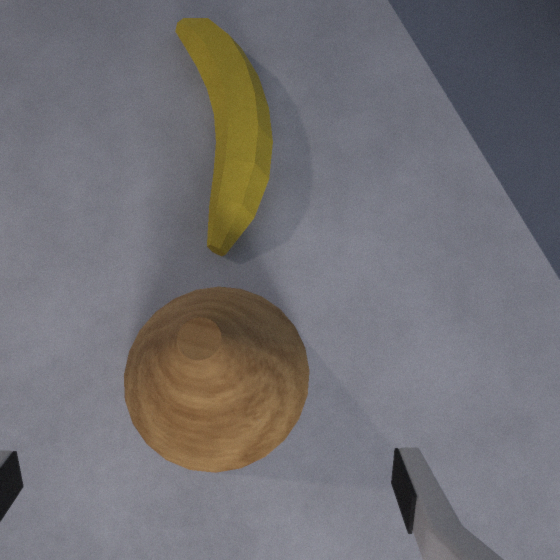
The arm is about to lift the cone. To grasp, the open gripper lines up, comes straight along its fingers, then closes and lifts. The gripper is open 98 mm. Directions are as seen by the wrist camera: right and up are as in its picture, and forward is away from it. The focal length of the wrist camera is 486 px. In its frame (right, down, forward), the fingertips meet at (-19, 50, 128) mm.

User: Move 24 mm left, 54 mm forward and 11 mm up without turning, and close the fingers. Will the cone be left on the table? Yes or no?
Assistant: Yes

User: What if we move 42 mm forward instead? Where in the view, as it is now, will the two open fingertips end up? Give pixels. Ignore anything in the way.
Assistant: (85, 421) and (364, 420)
